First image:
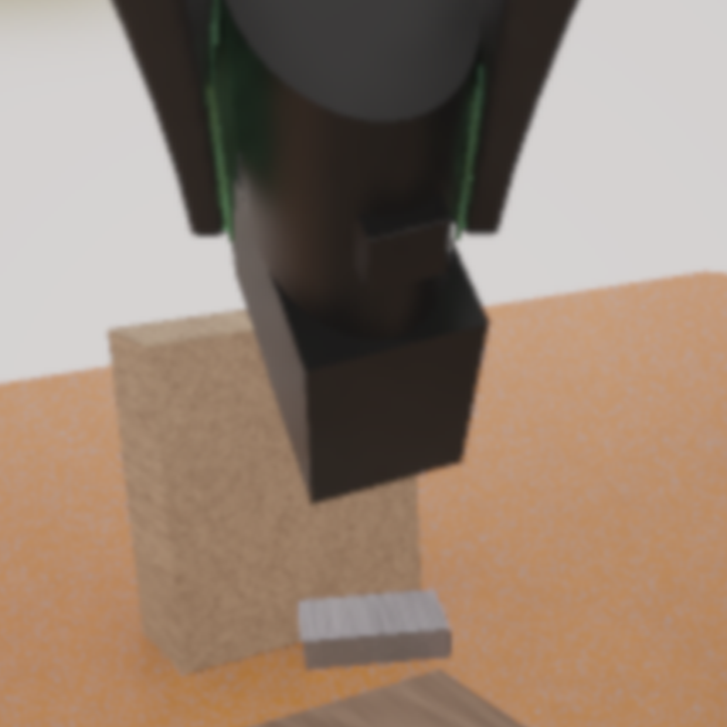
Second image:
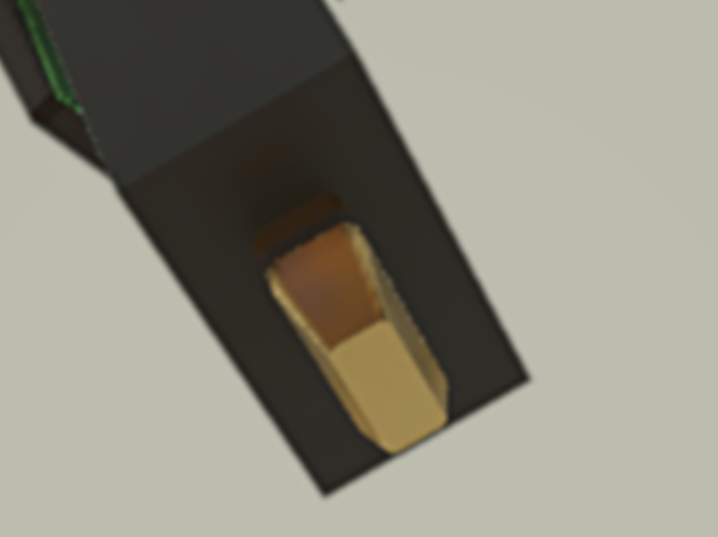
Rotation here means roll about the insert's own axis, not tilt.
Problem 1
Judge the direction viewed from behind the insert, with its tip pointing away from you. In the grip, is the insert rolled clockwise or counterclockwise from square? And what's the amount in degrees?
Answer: Counterclockwise, 18°
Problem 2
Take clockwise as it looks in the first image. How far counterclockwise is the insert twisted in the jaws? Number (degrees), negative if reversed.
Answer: +18
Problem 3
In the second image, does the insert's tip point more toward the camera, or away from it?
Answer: Toward
